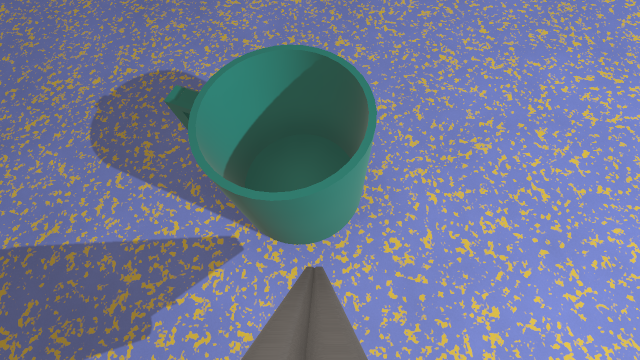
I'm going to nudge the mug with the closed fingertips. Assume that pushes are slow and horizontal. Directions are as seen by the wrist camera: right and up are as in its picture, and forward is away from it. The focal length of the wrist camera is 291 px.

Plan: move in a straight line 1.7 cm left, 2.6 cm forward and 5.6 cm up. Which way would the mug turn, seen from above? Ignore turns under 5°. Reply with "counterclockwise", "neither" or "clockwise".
neither

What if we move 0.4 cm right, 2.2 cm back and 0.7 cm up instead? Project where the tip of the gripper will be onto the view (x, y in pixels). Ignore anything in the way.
[324, 270]
